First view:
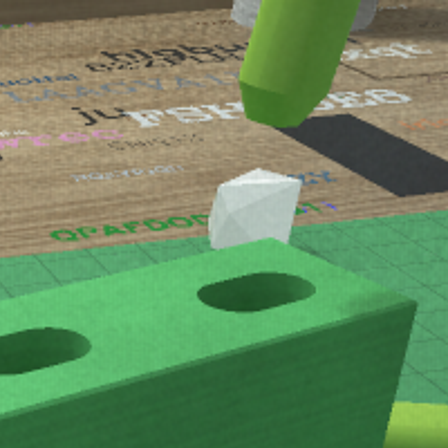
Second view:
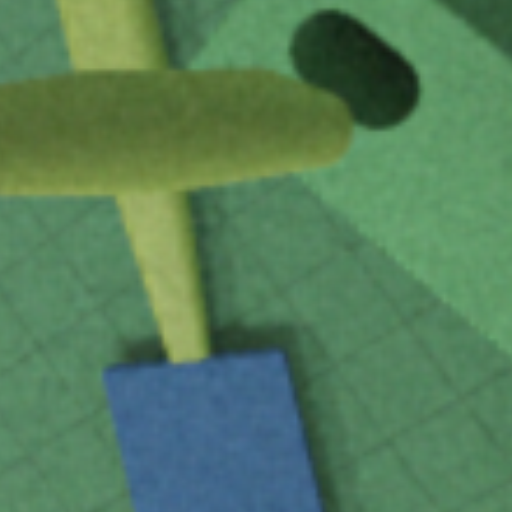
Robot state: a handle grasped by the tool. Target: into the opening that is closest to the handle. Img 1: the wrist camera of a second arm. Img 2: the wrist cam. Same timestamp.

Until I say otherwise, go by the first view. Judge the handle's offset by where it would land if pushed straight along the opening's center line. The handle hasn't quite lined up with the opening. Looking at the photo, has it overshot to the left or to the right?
It has overshot to the left.
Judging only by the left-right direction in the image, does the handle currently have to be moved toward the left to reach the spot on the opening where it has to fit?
No
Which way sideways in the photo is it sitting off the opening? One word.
left
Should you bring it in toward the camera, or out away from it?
In toward the camera
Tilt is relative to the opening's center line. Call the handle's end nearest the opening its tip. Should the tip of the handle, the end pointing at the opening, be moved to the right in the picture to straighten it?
Yes
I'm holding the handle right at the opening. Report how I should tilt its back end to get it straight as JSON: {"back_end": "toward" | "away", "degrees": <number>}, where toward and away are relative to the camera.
{"back_end": "toward", "degrees": 6}
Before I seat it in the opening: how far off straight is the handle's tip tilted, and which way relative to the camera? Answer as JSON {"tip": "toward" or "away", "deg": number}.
{"tip": "toward", "deg": 6}
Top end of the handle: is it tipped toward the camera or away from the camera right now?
away
